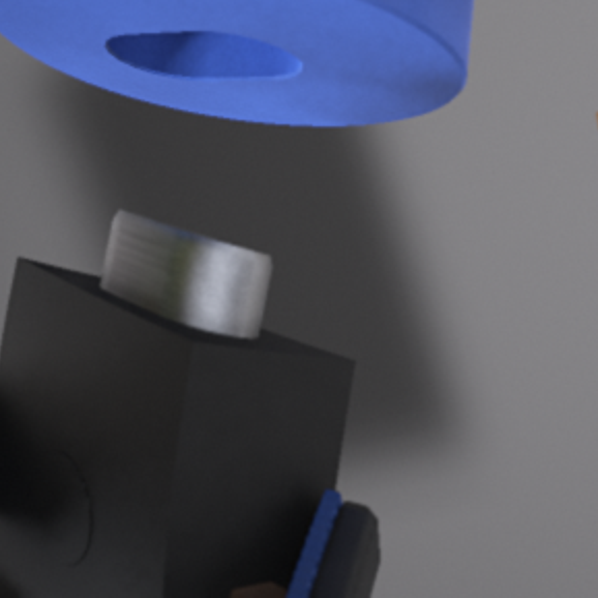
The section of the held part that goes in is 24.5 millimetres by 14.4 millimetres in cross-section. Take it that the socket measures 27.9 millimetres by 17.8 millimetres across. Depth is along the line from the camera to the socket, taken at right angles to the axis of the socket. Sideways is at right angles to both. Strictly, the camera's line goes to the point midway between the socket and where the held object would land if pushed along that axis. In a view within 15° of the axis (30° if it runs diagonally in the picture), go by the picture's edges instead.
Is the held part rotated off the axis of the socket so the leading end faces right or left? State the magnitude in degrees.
7.9° right

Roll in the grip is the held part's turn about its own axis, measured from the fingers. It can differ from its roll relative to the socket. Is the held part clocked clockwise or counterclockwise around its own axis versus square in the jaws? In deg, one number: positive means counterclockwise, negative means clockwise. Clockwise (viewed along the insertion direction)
24.8

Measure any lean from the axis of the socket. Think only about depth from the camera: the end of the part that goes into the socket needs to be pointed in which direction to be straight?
Away from the camera

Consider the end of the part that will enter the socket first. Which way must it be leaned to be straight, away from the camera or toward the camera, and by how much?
Away from the camera, 5.9°

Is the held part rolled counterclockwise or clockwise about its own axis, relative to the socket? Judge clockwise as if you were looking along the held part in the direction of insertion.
Counterclockwise

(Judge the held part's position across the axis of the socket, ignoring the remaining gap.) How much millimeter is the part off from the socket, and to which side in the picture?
2 mm to the right

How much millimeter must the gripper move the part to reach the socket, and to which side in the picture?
2 mm to the left

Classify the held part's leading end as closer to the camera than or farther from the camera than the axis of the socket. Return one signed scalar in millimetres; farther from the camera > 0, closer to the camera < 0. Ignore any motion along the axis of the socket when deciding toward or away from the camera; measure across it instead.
0

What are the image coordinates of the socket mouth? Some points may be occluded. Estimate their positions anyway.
x=200, y=58

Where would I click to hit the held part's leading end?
x=192, y=232

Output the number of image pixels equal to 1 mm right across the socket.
7.5

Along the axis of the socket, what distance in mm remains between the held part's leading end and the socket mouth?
22 mm

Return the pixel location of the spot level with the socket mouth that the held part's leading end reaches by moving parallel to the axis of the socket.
x=215, y=61
